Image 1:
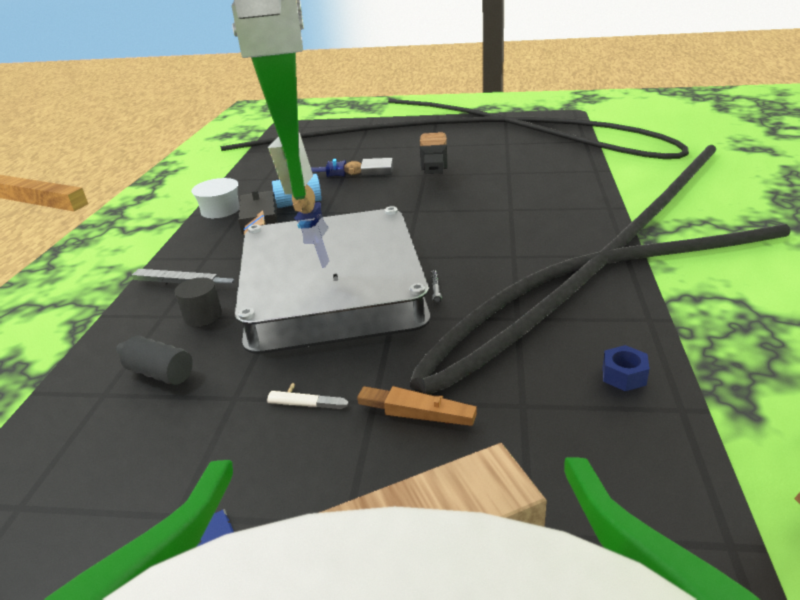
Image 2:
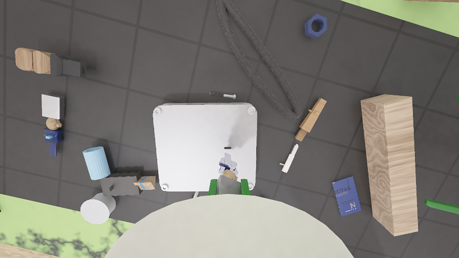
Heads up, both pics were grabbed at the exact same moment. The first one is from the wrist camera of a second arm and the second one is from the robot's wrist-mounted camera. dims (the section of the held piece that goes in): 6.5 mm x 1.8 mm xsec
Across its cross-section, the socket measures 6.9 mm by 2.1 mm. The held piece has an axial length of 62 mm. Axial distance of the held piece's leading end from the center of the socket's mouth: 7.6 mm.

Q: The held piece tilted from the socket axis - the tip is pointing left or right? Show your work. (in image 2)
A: Tip at (227, 154)
50 mm back along its center line: (229, 190)
If it were straight, that would be at (227, 181)
The difference has a component of 2.2 px right
At about 1.49 px/mm, that's 2.2 / 1.49 = 1.5 mm
Its tail end leans asin(1.5 / 50) = 2° that way, so its tip points left
Final answer: Left
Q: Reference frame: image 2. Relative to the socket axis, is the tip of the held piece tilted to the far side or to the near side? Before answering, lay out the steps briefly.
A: If it were straight, the held piece would be seen about 21° from end-on
It's seen about 29° from end-on
Its tail end leans 29 - 21 = 8° to the far side, so its tip points to the near side
Final answer: Near side
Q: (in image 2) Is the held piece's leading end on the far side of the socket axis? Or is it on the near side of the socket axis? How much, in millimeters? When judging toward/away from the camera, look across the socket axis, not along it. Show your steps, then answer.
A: Image 2: tip at (227, 154), socket at (227, 147)
Image 1: tip at (325, 264), socket at (335, 277)
Let g be the gap along the axis, d the offset away from image 2's camera, and s the offset to the right in image 2
s ≈ 0.1 mm
In image 2 it looks 5.8 mm out along the axis: 0.33 g + 0.95 d = 5.8
In image 1 it looks 6.6 mm out along the axis: 0.86 g + 0.02 d - 0.51 s = 6.6
Solving: g = 7.7 mm, d = 3.4 mm
Final answer: Far side, 3.4 mm
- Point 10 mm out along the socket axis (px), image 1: (332, 258)
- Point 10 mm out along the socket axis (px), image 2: (227, 151)
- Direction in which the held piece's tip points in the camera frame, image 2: [-0.03, -0.37, 0.93]
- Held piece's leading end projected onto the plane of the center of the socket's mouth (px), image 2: (227, 151)
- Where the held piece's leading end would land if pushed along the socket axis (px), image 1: (328, 278)
